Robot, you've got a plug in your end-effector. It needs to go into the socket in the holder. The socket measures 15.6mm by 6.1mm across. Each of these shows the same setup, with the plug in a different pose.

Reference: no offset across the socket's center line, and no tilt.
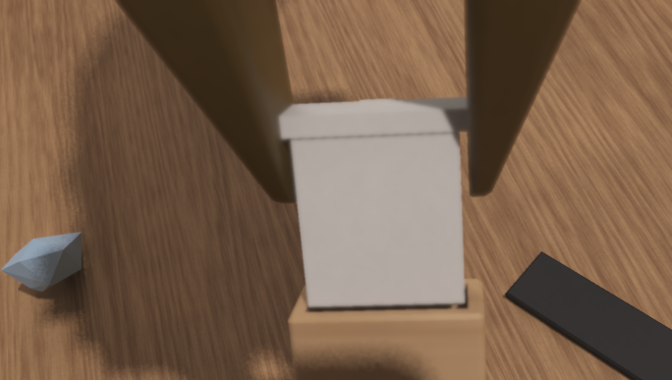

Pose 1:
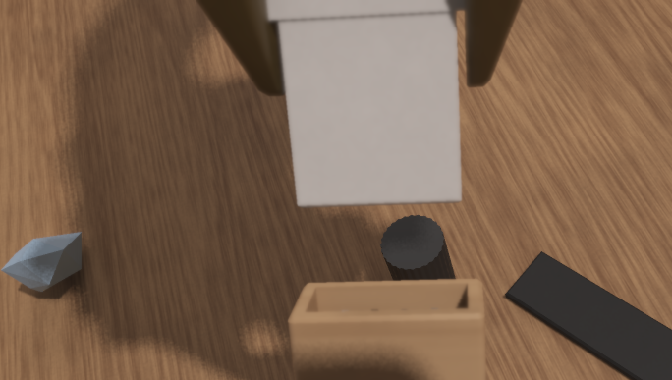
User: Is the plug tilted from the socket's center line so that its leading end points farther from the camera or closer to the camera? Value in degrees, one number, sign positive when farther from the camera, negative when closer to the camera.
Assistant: 0

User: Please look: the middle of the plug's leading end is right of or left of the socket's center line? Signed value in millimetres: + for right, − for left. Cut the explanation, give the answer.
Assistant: 0.0

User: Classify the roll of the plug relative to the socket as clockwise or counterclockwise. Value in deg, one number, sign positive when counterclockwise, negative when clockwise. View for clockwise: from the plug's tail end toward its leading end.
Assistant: 0
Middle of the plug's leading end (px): [381, 197]
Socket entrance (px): [388, 297]
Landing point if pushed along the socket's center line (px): [388, 297]
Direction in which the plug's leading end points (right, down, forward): [0.05, 0.94, 0.34]

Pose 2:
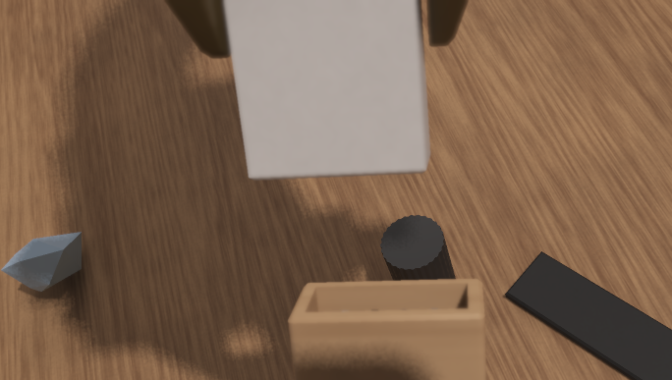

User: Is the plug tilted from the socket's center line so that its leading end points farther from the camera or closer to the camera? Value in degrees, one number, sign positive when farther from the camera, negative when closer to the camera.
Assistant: 0

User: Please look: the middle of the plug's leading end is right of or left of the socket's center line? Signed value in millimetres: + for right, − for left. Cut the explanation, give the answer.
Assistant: -3.4

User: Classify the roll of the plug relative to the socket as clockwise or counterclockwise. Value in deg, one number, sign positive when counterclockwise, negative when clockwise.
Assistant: -2
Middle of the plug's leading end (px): [342, 169]
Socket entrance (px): [388, 297]
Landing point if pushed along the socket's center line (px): [355, 320]
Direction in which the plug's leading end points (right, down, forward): [0.07, 0.94, 0.34]

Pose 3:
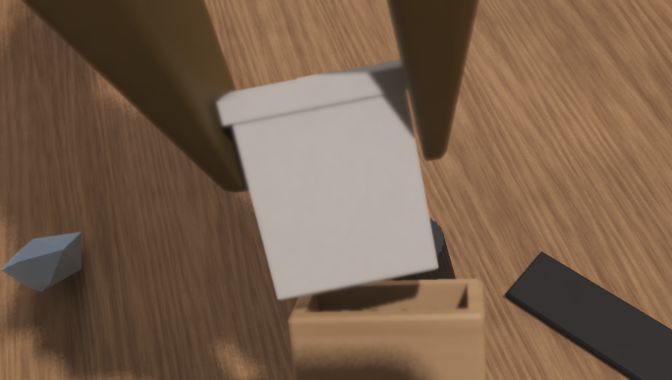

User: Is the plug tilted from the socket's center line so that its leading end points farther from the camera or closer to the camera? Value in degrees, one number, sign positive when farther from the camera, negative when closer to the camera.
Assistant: -1

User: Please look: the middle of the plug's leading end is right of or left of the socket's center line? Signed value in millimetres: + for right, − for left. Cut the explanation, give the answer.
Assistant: -2.7

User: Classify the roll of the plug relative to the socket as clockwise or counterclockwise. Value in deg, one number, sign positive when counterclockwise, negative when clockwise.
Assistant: 8
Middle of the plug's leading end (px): [358, 275]
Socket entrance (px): [388, 297]
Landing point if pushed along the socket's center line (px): [361, 306]
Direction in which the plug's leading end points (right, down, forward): [0.18, 0.93, 0.32]

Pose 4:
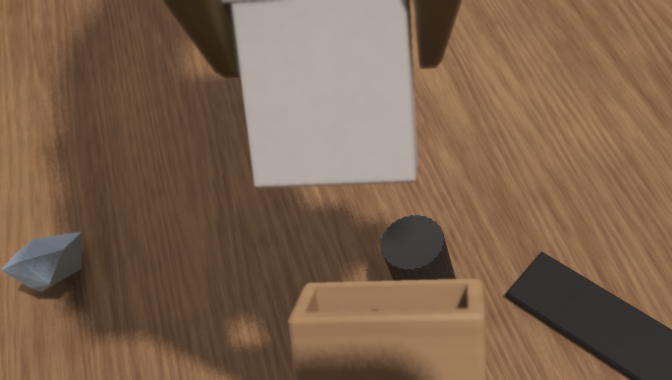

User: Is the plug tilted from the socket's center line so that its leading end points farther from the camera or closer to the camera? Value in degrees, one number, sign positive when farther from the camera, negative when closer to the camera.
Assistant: 0

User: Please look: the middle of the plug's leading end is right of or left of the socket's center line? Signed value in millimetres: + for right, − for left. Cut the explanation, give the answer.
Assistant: -3.9

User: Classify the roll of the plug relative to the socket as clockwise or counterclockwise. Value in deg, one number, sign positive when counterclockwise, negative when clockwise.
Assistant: 0
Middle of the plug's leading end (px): [338, 178]
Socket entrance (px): [388, 297]
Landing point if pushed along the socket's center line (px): [348, 292]
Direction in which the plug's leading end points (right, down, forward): [0.05, 0.94, 0.34]

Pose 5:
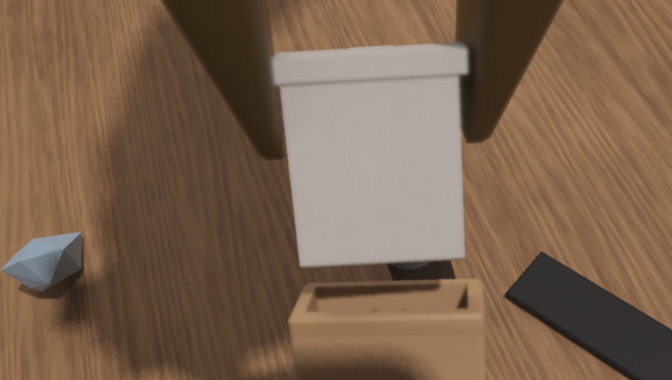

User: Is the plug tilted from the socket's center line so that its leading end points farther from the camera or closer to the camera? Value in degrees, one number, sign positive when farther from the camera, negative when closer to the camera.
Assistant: 0

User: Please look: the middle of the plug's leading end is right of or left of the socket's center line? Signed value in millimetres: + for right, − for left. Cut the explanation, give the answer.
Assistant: -0.2

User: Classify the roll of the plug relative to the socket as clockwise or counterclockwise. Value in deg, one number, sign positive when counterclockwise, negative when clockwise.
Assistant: 3
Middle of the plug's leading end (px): [383, 254]
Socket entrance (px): [388, 297]
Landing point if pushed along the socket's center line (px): [386, 305]
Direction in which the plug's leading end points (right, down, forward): [0.06, 0.94, 0.33]

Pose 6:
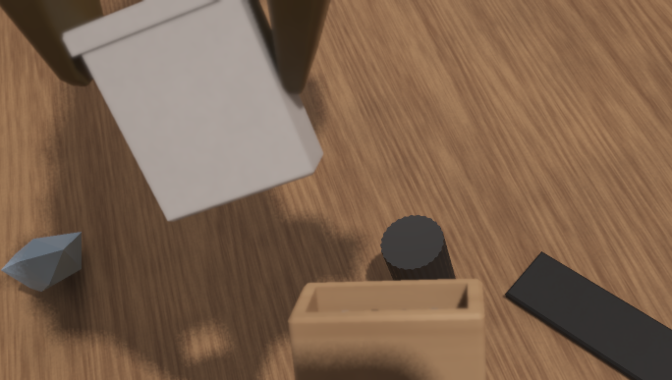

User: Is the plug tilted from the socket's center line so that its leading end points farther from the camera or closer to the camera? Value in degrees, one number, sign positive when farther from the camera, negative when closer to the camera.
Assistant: 0

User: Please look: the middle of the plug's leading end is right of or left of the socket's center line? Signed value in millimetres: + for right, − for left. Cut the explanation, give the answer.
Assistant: -12.5

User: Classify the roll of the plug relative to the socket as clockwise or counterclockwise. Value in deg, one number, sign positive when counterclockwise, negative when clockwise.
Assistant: -1
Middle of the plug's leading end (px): [248, 189]
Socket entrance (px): [388, 297]
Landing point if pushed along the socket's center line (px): [262, 299]
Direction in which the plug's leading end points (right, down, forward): [0.34, 0.87, 0.36]

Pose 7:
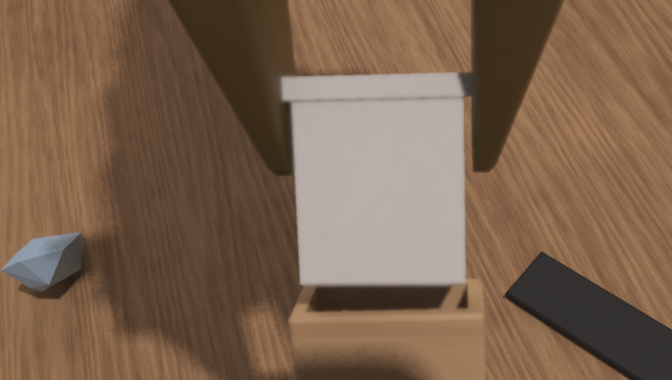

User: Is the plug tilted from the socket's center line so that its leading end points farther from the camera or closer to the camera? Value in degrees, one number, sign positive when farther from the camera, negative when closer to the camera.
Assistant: -9

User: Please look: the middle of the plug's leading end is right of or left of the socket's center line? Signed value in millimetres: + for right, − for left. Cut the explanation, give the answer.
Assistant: -0.2

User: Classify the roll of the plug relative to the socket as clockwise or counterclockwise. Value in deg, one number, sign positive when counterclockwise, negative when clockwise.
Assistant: -1
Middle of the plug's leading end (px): [385, 279]
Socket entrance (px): [388, 297]
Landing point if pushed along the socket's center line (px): [387, 310]
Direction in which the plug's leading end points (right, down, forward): [0.02, 0.98, 0.18]
